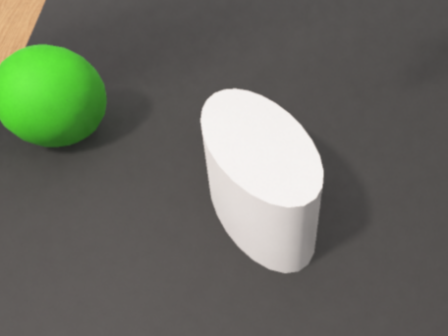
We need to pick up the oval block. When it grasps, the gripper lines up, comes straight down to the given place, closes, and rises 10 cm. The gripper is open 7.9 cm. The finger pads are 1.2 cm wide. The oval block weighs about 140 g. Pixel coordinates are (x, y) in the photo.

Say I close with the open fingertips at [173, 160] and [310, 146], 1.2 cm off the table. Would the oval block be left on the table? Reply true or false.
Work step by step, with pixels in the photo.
Way in: clear.
The fingers overlap it by 3.1 cm from their tips.
Width at the pads: 4.1 cm
Once gripped, the pads press on it about 15° from head-on.
Weight: about 140 g
Center of mass: [257, 171], 2.8 cm horizontally from the middle of where it's gripped
The pads can hold that.
Answer: false
